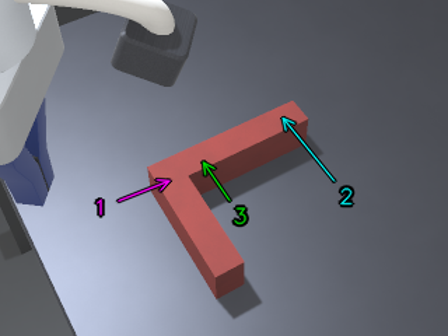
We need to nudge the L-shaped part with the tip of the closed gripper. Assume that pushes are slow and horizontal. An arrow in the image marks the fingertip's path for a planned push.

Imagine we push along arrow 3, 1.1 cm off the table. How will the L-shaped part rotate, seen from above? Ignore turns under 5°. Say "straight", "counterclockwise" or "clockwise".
straight

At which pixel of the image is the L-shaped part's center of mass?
[219, 184]

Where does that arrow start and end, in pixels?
From [229, 200] to [203, 162]
